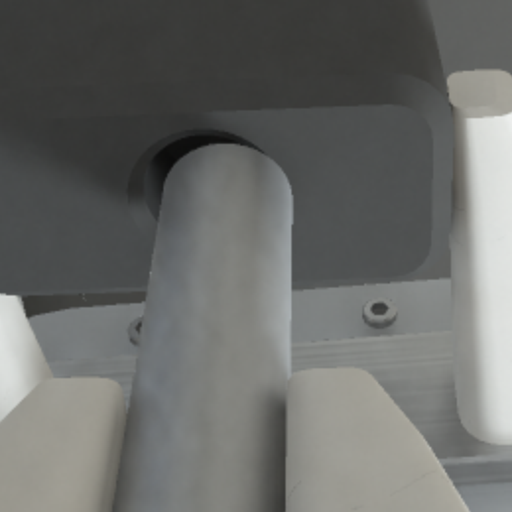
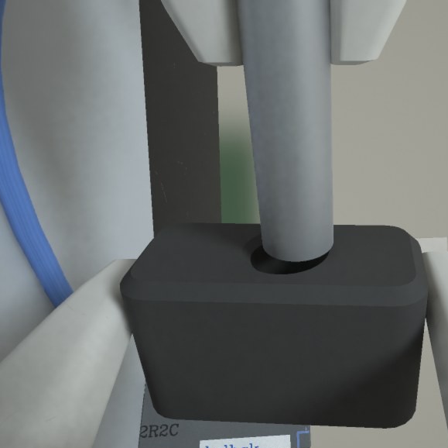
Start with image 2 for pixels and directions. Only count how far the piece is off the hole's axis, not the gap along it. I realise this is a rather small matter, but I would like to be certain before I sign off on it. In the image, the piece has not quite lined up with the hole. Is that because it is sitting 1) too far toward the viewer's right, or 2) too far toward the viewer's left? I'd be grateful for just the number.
1
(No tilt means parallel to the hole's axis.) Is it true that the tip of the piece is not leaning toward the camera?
Yes
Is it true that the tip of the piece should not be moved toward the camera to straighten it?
No
